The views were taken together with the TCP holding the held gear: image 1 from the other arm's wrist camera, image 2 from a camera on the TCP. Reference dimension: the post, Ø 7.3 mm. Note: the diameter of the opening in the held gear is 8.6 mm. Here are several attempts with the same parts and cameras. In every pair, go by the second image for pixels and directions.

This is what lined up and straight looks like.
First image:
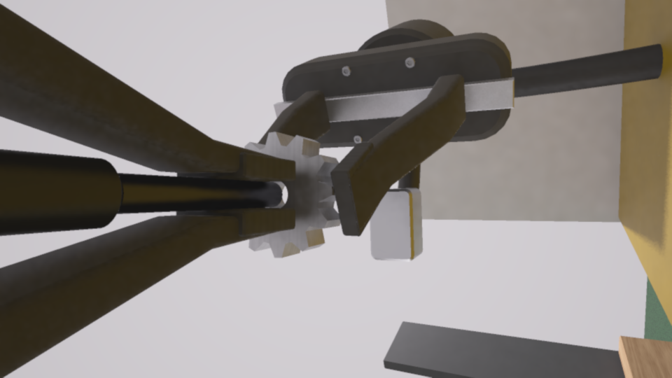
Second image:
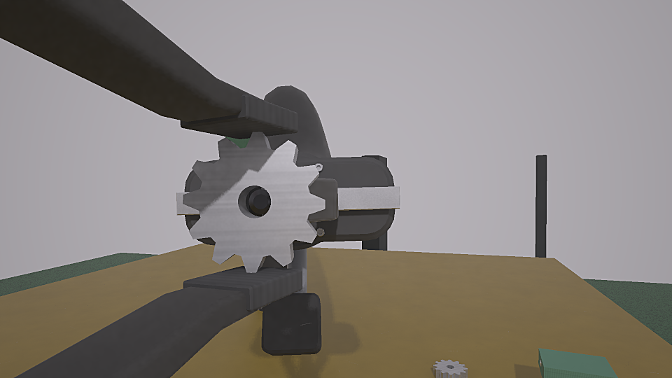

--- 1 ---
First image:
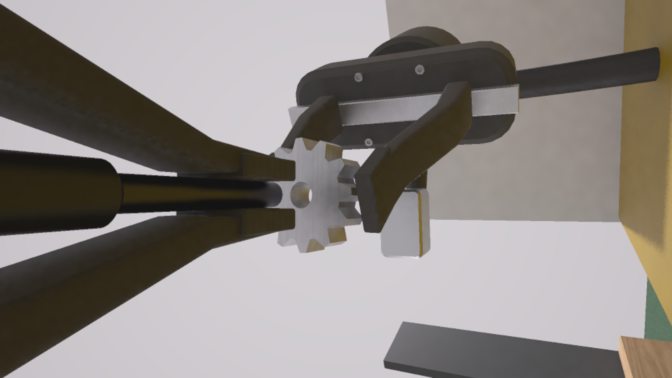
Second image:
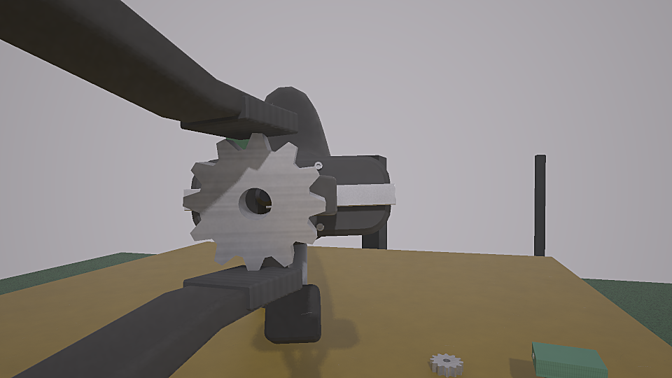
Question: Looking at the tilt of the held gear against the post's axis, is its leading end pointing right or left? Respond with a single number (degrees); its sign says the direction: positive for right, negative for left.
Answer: -1.1
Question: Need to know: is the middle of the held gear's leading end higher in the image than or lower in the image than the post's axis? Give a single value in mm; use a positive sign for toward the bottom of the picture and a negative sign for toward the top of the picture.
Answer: 1.5
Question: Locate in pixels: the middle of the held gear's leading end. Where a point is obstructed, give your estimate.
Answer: (260, 199)
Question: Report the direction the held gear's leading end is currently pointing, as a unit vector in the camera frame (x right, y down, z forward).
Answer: [-0.06, -0.09, 0.99]

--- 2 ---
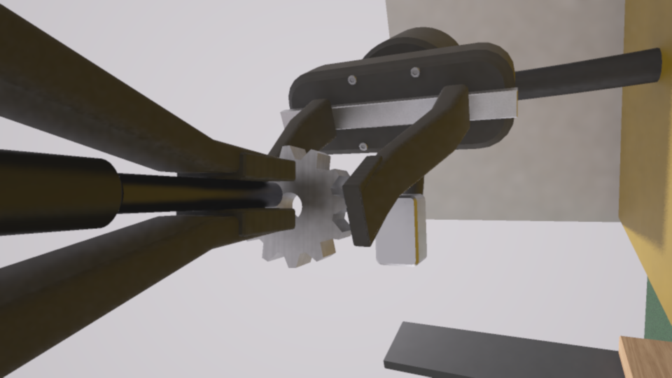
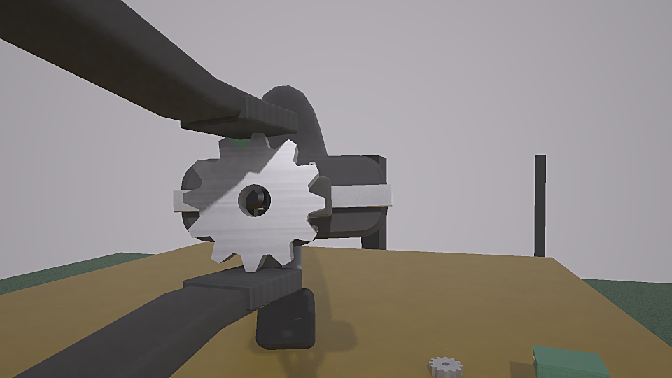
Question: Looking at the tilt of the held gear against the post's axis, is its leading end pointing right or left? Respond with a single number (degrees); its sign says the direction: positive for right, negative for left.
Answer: 0.2
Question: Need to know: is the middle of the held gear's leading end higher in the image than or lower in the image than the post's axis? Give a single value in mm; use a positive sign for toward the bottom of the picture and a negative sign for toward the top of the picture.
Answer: 1.8
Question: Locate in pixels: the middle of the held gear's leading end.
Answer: (260, 202)
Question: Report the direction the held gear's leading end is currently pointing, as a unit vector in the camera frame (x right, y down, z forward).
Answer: [-0.04, 0.09, 0.99]
